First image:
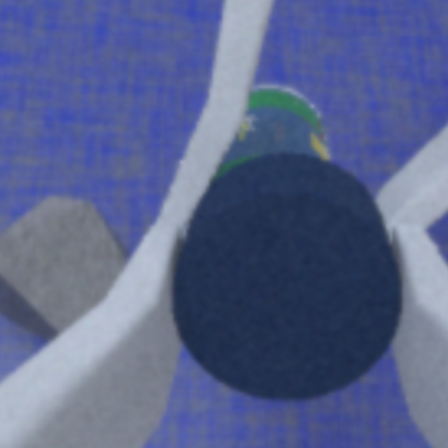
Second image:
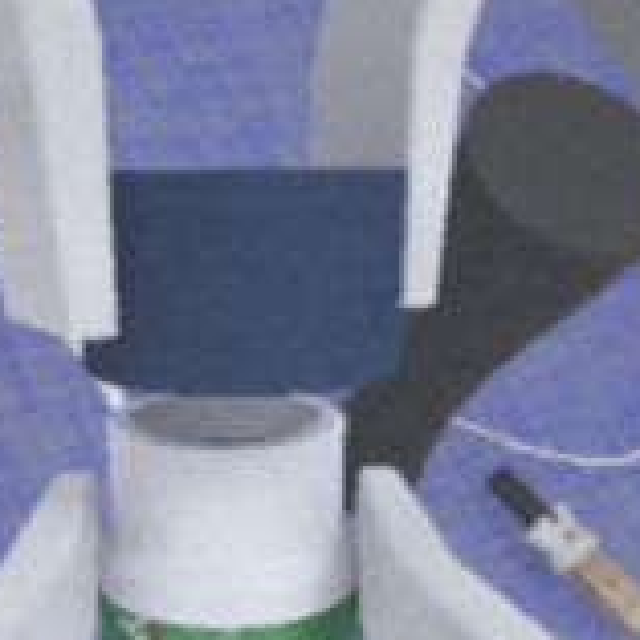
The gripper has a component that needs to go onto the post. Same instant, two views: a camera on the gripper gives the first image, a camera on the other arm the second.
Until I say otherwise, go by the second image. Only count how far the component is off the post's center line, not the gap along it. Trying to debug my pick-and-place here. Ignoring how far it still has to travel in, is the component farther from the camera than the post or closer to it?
Closer
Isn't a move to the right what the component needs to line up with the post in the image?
No
